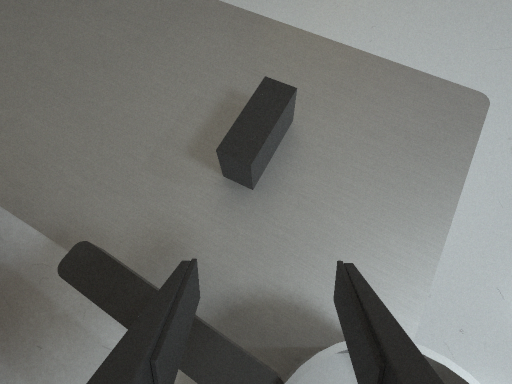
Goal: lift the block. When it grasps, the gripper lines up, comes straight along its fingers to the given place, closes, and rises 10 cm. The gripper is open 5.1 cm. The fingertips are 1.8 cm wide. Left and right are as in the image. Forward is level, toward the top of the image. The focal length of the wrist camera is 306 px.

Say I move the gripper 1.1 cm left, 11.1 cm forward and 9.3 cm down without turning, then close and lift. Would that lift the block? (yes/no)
yes

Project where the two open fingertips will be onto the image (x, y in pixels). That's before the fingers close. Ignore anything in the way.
(218, 154) and (282, 154)
